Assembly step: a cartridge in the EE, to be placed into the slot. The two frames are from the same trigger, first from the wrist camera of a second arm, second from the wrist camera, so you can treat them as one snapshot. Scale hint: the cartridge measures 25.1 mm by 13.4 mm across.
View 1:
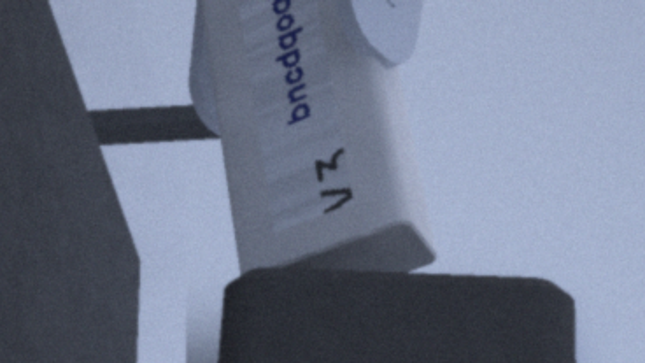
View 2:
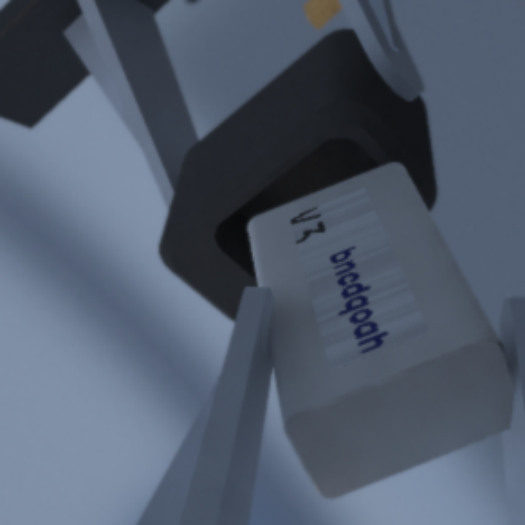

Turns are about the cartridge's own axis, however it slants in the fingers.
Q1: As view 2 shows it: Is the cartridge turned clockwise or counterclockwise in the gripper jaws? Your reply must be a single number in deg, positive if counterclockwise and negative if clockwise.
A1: +20
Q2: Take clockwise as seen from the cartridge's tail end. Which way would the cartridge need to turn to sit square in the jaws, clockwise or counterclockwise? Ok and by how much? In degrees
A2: clockwise, 20°
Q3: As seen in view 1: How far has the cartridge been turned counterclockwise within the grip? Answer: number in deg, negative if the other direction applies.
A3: -20
